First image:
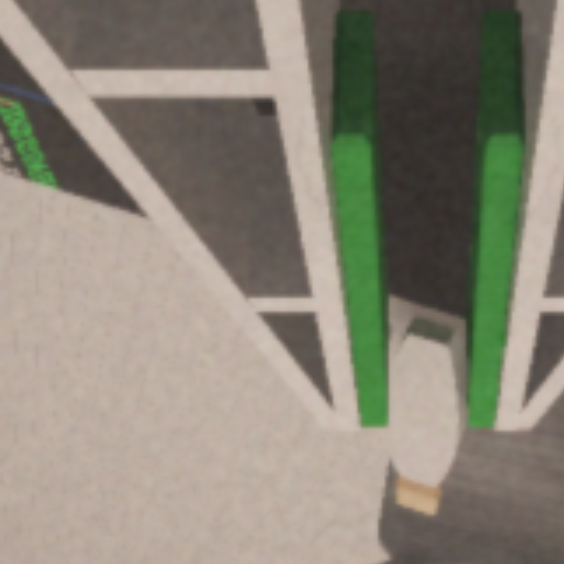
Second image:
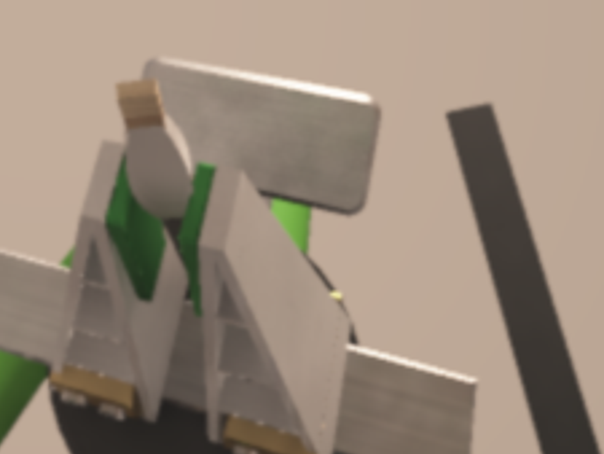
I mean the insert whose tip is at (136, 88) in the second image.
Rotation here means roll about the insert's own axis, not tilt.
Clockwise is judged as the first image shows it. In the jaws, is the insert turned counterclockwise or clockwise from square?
clockwise

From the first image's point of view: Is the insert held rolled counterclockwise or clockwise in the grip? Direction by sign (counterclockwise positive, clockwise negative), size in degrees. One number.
-19

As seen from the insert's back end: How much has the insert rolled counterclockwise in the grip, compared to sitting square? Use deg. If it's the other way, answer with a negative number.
-19

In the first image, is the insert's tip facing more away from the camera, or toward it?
away
